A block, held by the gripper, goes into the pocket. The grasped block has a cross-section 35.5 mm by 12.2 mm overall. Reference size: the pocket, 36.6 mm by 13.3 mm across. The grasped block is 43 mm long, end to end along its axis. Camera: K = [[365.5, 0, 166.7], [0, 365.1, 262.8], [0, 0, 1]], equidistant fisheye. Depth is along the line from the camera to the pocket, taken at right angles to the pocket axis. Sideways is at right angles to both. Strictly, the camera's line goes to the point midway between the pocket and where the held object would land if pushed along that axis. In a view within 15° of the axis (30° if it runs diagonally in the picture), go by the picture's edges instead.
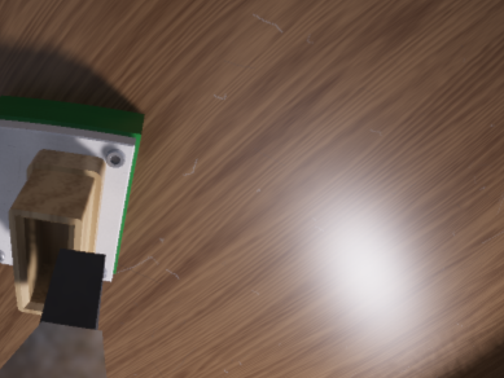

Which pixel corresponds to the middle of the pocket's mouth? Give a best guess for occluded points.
(45, 271)

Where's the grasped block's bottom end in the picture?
(80, 294)

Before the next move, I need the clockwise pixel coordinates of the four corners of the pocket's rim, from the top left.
(21, 221), (67, 229), (65, 312), (28, 305)

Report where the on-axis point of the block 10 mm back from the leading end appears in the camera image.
(75, 321)

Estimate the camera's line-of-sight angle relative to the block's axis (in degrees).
49°

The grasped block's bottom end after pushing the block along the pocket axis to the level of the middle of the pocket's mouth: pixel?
(84, 277)

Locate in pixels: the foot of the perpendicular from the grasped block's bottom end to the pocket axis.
(39, 288)

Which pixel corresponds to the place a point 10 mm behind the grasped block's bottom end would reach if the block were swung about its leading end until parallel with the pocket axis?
(75, 321)

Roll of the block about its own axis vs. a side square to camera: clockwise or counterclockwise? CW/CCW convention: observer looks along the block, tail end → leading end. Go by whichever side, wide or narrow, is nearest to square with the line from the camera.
counterclockwise

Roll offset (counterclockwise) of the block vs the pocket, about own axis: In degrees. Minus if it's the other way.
1
